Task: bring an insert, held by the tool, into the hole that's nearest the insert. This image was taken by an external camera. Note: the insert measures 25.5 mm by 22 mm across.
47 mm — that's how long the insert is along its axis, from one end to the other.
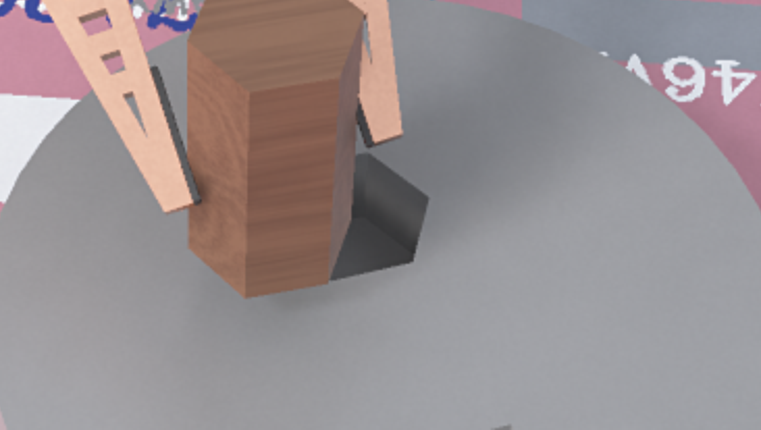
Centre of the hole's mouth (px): (350, 215)
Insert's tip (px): (269, 233)
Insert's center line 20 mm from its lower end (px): (272, 150)
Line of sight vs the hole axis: 38°
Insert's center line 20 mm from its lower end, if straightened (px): (272, 150)
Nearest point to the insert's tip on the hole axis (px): (352, 180)
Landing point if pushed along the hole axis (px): (268, 268)
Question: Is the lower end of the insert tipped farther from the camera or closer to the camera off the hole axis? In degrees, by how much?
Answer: 0°
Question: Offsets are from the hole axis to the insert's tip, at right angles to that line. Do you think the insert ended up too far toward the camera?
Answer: Yes
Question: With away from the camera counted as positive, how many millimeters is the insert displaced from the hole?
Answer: -11.2 mm
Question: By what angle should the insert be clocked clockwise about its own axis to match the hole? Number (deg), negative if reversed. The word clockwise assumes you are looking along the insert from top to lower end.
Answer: -3
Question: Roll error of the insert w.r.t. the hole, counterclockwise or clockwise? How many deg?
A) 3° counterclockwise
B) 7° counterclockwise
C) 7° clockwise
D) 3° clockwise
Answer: D
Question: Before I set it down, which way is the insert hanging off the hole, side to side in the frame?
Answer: Left
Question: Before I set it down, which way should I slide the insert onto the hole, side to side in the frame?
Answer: Right
